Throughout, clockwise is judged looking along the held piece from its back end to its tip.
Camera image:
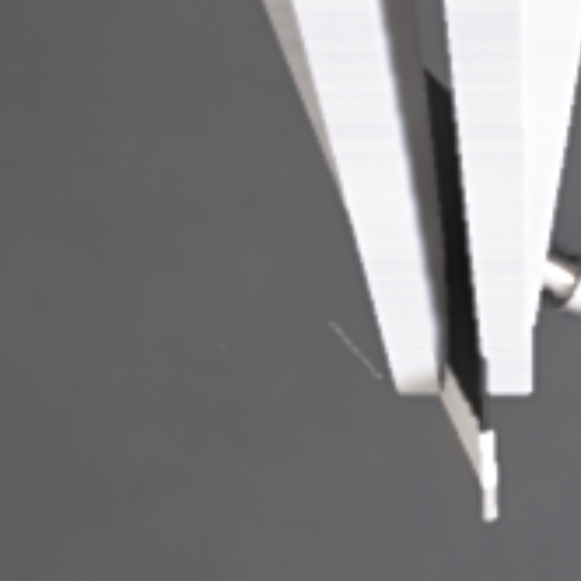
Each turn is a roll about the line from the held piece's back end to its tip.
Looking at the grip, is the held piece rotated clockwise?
No

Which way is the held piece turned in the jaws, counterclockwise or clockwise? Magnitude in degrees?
Counterclockwise, 16°
